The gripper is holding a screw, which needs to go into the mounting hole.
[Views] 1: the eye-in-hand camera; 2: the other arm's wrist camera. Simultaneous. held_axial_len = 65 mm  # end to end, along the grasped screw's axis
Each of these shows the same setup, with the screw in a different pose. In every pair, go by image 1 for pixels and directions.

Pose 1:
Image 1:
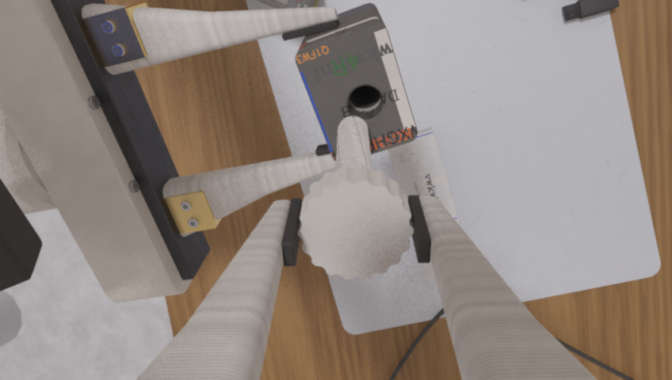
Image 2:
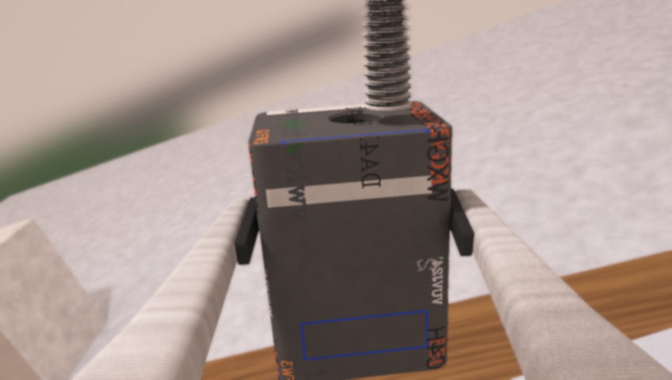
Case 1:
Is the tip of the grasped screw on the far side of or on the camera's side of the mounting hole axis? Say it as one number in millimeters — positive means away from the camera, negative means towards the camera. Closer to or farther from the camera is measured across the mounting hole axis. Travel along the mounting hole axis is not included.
7.6
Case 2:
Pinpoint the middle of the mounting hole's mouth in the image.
(365, 103)
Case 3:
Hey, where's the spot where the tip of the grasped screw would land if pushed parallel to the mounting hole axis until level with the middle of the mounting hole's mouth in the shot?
(352, 126)
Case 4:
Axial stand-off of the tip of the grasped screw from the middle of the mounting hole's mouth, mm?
3.0 mm

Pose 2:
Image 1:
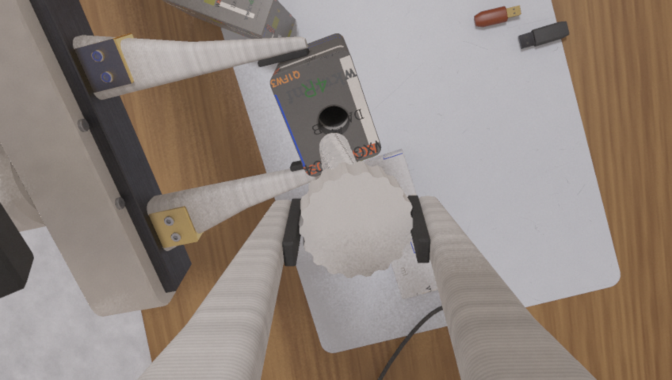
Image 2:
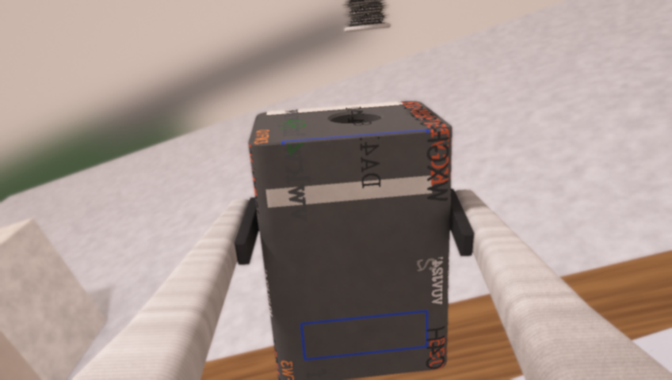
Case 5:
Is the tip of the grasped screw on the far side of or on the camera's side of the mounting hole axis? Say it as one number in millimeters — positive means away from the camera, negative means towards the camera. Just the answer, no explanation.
3.4
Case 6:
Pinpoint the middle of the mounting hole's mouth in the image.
(333, 121)
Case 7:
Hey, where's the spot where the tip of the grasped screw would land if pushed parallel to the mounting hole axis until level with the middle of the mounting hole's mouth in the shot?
(332, 131)
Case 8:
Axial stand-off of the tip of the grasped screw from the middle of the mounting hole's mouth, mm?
18.3 mm

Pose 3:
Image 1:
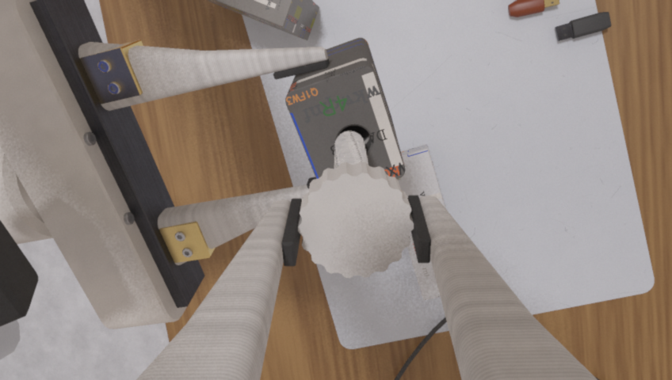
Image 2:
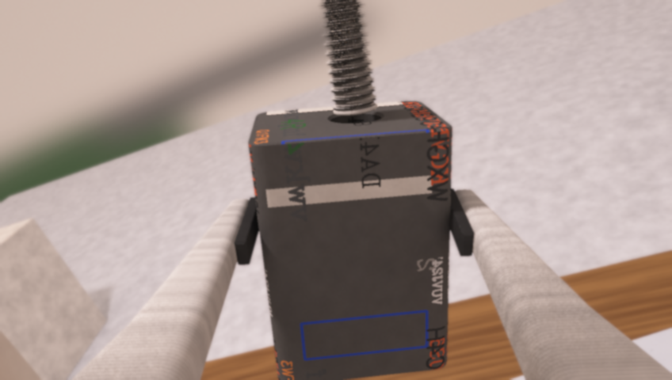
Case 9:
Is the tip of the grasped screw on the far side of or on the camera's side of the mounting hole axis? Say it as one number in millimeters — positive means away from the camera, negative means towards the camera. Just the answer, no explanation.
0.3
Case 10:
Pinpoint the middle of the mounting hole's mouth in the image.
(354, 142)
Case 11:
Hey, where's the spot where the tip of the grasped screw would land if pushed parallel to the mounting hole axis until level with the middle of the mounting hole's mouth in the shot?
(349, 143)
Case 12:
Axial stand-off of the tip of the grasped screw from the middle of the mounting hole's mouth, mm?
1.6 mm

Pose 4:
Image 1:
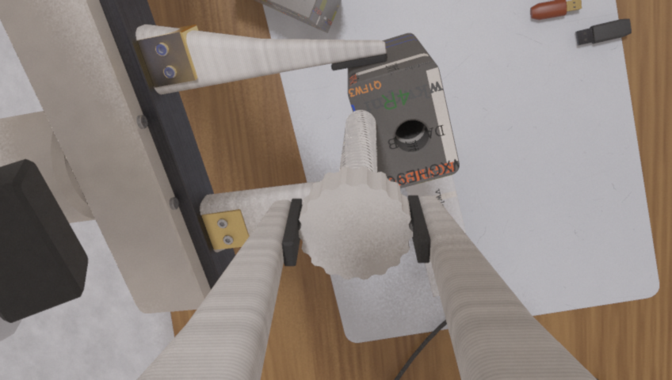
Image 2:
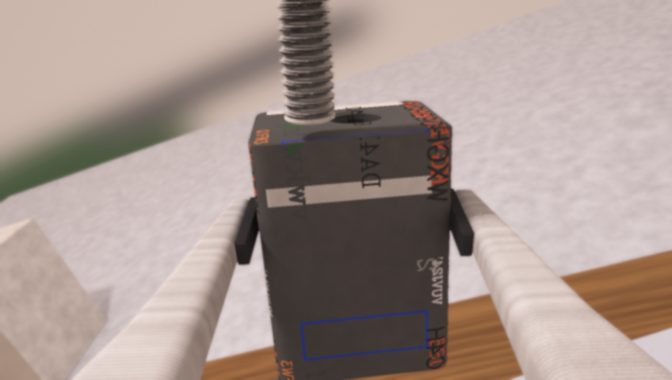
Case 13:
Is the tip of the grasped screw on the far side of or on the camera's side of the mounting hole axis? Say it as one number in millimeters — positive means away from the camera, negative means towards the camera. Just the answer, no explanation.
-9.6
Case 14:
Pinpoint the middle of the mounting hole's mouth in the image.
(412, 136)
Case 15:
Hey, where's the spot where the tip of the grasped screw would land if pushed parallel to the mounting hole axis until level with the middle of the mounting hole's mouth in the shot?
(360, 120)
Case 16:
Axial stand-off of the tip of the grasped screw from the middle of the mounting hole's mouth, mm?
3.8 mm

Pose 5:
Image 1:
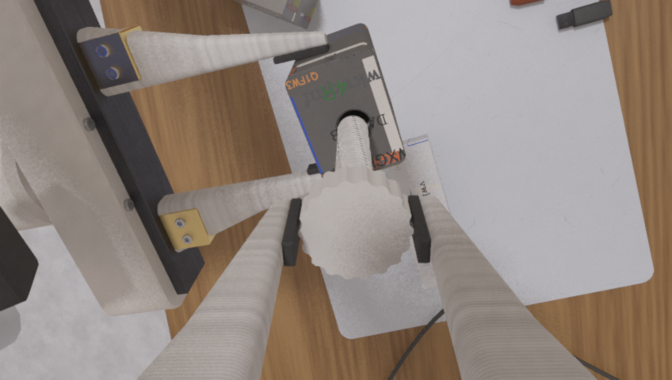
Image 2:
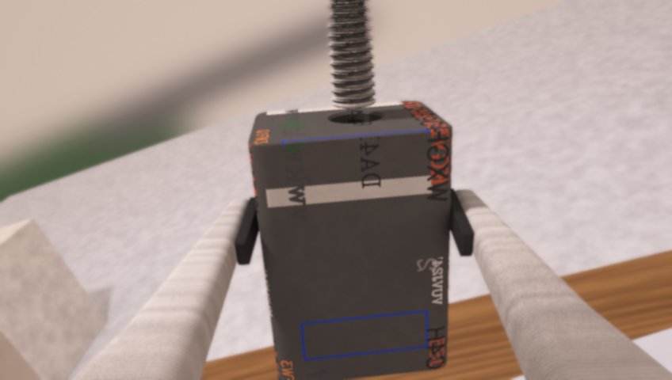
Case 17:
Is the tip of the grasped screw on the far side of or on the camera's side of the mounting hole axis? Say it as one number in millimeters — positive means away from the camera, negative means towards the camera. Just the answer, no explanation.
-0.2
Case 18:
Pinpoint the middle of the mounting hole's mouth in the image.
(354, 127)
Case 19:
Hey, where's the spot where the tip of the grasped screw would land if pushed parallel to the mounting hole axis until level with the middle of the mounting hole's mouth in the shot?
(352, 126)
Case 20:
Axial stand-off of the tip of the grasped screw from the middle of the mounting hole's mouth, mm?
3.0 mm

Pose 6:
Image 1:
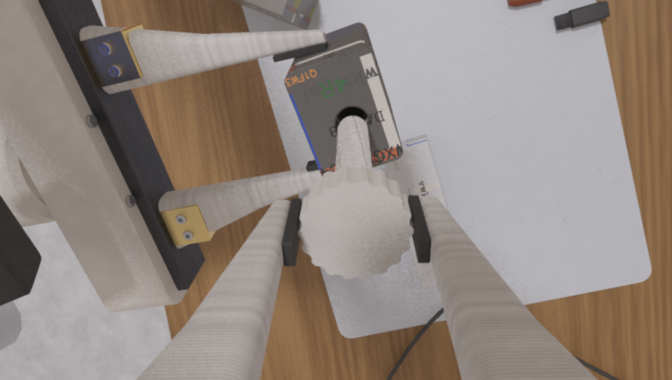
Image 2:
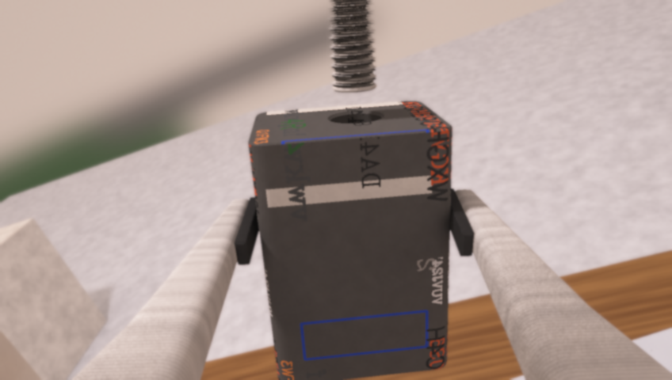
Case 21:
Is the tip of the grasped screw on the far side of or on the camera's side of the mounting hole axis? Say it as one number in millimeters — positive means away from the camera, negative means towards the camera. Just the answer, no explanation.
0.0
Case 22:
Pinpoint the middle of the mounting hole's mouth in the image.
(352, 123)
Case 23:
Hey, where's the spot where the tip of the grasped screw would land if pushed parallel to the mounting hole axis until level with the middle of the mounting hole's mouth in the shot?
(352, 123)
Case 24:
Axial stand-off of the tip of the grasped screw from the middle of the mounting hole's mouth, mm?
6.1 mm
